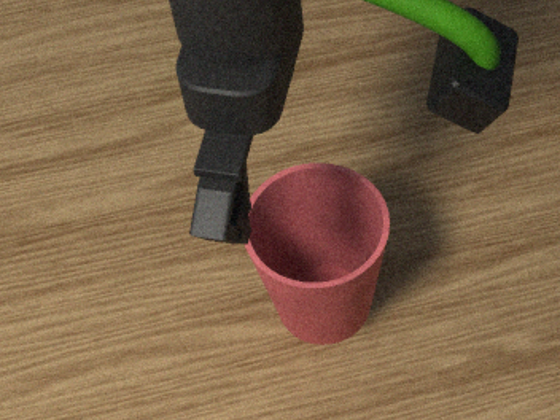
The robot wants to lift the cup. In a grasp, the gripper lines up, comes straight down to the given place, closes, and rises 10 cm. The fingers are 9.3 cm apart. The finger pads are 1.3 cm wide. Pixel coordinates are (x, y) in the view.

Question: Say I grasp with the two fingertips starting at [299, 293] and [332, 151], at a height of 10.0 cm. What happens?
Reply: The fingers miss it, and close on air.
